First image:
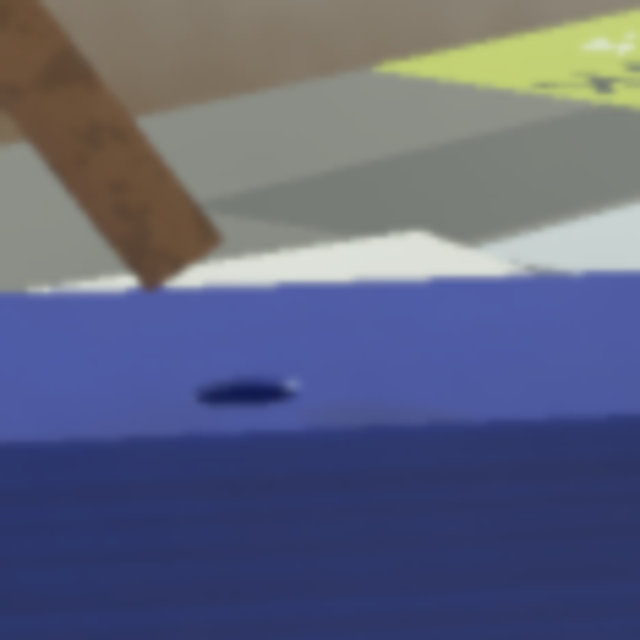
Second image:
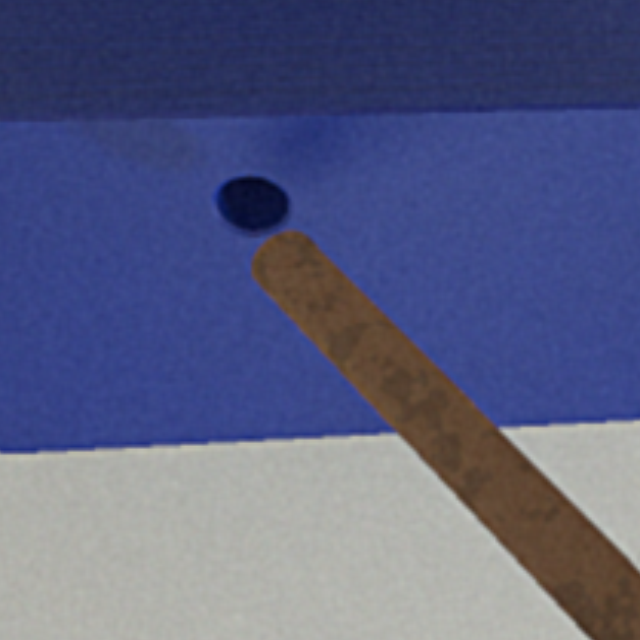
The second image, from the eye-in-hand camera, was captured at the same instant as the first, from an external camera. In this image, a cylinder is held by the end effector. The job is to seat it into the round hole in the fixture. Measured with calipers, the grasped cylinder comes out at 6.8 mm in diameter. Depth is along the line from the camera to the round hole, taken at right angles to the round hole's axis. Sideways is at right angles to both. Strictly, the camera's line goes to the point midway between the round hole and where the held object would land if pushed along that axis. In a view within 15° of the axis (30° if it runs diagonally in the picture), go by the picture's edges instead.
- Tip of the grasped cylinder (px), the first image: (184, 264)
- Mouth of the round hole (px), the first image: (248, 391)
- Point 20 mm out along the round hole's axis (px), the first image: (232, 126)
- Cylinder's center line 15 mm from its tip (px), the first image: (54, 97)
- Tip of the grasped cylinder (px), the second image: (282, 259)
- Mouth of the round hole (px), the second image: (251, 206)
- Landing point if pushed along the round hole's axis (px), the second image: (289, 199)
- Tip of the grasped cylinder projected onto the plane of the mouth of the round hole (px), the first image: (193, 396)

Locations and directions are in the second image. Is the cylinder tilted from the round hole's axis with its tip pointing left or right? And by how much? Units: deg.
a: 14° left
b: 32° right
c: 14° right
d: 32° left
d

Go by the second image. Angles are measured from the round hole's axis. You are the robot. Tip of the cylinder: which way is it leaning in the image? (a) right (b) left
b

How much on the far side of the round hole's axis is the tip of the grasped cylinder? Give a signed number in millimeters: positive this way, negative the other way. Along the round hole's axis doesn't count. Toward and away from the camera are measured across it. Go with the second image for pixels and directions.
-1.5

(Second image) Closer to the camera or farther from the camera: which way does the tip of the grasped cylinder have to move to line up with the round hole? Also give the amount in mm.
Farther, 1.5 mm

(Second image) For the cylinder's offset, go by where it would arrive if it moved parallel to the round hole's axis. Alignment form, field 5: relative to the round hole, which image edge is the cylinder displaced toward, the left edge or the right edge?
Right edge
